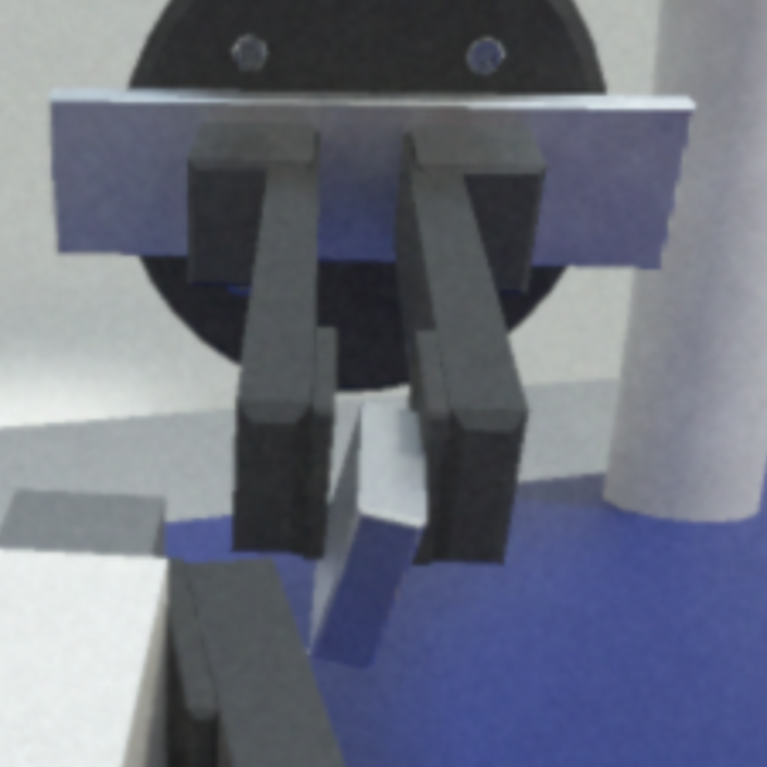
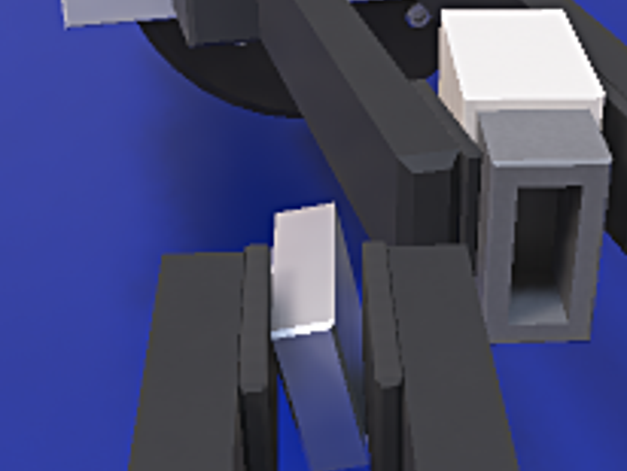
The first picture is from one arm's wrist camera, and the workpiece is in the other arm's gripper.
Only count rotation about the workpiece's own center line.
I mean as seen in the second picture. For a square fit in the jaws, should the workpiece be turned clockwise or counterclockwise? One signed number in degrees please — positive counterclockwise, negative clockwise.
-11

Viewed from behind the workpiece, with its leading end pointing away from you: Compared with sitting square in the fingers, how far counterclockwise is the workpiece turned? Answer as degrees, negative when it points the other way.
+11

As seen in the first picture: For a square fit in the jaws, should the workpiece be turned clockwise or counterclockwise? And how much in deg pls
Counterclockwise, 11°

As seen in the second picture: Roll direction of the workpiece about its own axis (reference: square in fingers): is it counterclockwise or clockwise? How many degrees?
Counterclockwise, 11°
